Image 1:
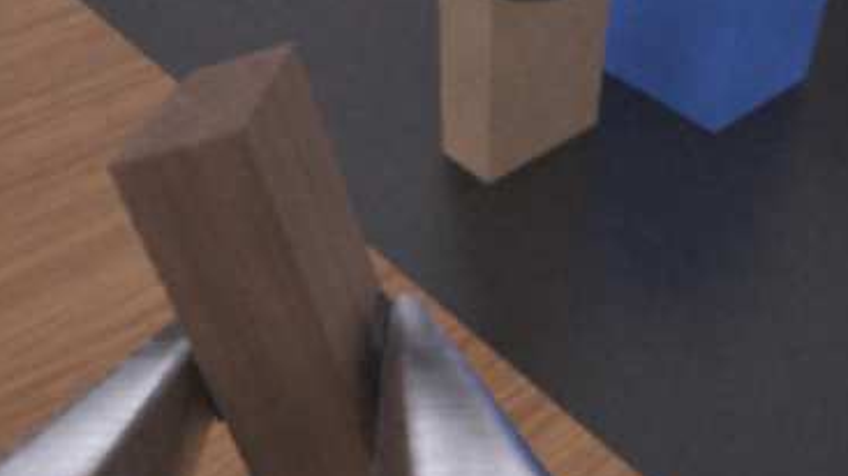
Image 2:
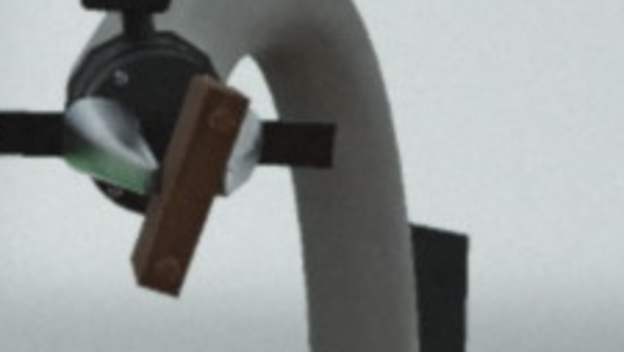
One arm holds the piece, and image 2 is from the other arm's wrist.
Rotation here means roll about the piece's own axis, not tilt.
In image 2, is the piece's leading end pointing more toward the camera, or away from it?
toward
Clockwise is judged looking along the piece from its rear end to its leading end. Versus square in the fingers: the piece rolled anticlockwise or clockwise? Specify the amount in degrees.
anticlockwise, 15°
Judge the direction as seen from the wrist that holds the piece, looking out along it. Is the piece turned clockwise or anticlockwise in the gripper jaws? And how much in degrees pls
anticlockwise, 15°
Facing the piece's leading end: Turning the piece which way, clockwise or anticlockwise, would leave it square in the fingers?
anticlockwise
